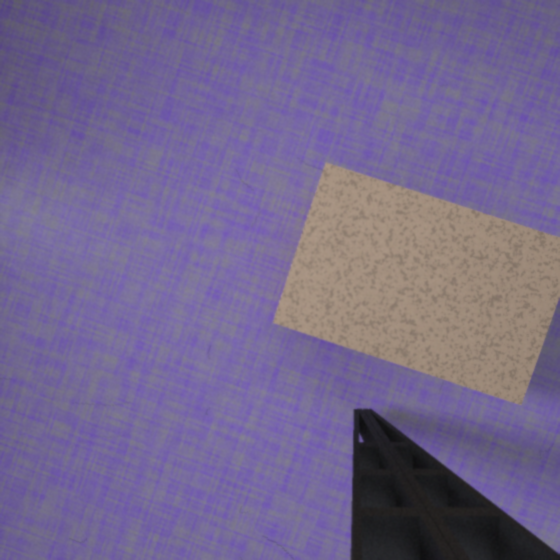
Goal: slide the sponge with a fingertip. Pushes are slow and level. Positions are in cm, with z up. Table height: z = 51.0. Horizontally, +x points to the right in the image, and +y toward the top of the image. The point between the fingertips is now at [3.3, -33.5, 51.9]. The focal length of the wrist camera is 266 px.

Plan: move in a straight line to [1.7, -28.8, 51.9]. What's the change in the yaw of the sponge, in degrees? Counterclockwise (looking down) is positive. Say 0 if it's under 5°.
-18
